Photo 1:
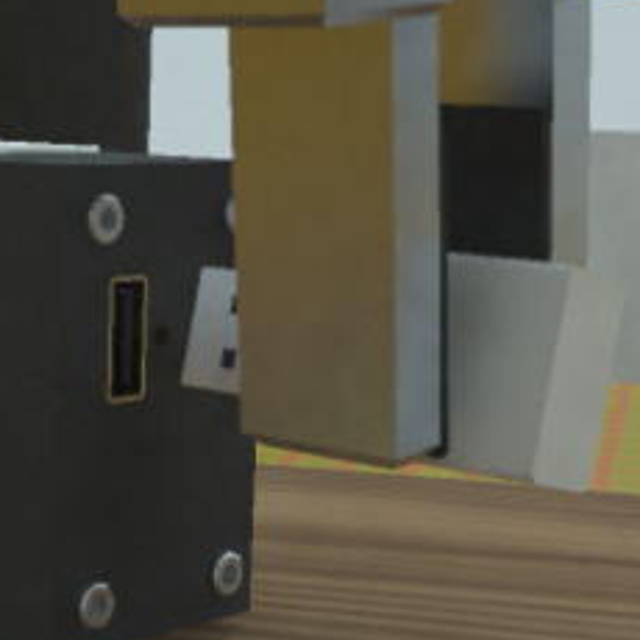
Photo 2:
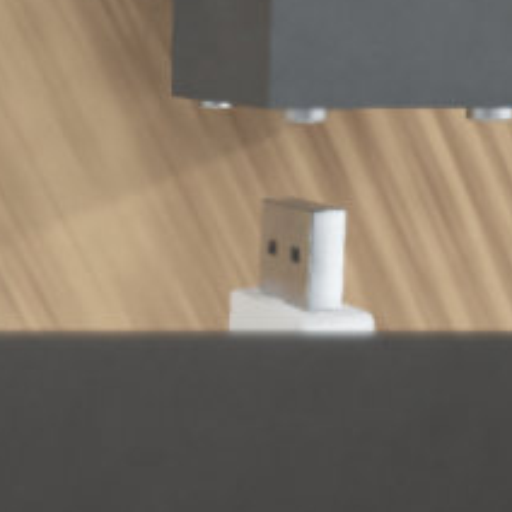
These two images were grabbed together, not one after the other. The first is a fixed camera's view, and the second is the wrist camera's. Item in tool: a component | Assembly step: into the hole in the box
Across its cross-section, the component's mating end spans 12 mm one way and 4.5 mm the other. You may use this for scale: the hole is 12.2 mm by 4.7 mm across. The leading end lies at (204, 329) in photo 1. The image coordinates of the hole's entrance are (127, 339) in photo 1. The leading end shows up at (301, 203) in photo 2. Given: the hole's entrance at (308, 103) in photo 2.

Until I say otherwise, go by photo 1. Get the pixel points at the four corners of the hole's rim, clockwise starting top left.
(112, 281), (144, 279), (141, 394), (109, 399)
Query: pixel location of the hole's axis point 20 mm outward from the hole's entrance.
(275, 361)
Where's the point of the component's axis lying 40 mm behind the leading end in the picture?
(553, 377)
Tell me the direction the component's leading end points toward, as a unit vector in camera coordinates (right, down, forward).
[-0.72, -0.15, 0.68]
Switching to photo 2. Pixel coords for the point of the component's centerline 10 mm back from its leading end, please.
(298, 284)
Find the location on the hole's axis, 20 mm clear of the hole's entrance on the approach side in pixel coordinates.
(302, 267)
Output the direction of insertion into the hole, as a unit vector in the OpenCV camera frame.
[0.00, -0.98, -0.18]
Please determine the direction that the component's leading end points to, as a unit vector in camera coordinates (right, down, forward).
[0.00, -0.98, -0.18]
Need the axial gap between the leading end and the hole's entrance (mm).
11.7 mm
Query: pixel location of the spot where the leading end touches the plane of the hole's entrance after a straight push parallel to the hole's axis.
(305, 104)
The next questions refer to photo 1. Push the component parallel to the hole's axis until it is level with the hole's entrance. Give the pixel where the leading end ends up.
(120, 317)
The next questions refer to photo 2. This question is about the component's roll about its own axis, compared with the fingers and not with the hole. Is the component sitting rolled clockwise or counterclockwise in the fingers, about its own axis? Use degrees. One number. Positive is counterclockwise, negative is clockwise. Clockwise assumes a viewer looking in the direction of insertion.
-19
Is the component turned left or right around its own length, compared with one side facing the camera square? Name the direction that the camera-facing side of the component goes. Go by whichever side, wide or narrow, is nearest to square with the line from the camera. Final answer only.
right
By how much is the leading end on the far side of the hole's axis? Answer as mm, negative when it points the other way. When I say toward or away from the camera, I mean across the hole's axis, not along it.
-2.6
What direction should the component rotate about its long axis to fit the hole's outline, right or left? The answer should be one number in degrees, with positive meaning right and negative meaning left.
-13
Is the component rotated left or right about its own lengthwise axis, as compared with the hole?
right
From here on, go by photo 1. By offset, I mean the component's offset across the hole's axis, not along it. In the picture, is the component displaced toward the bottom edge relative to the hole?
No
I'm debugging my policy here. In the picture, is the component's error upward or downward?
Upward
